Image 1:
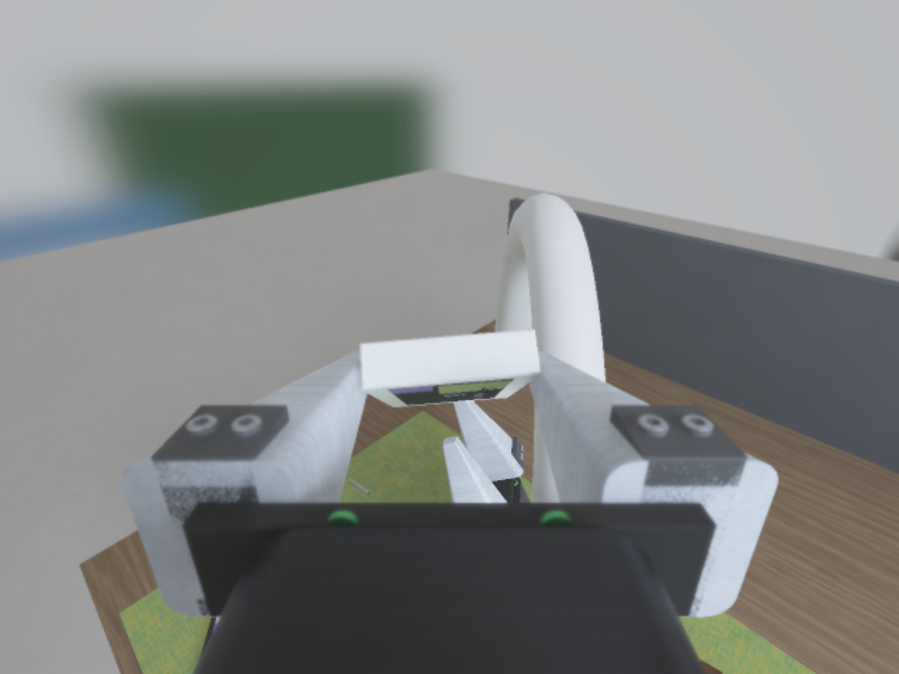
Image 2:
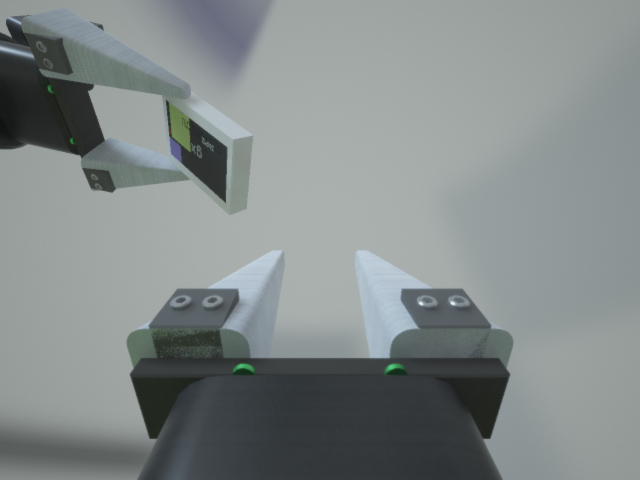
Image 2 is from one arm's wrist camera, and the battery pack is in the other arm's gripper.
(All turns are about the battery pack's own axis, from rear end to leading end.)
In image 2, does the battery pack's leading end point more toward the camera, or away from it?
toward

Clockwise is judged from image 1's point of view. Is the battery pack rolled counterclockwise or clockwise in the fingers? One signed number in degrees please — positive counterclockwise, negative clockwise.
+5

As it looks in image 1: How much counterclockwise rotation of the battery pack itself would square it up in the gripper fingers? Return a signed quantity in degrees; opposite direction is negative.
-5

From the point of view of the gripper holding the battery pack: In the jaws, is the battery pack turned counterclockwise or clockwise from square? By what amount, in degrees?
counterclockwise, 5°

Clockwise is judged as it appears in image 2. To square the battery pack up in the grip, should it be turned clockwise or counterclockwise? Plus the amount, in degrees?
counterclockwise, 5°
